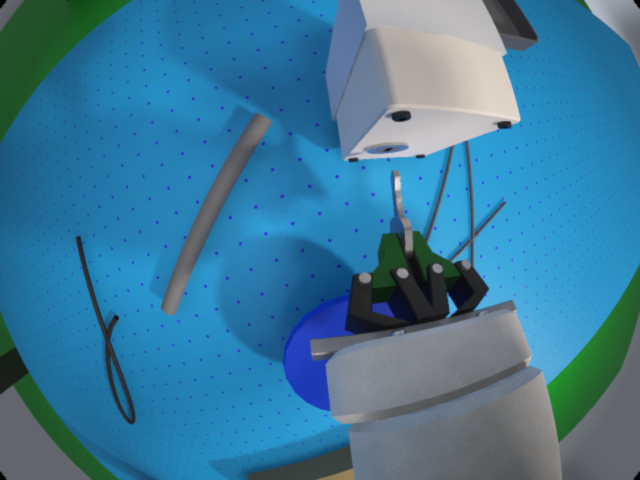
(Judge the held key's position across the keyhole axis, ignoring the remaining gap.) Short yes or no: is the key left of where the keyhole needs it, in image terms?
No
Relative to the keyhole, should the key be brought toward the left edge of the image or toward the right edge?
It should be brought toward the left edge.
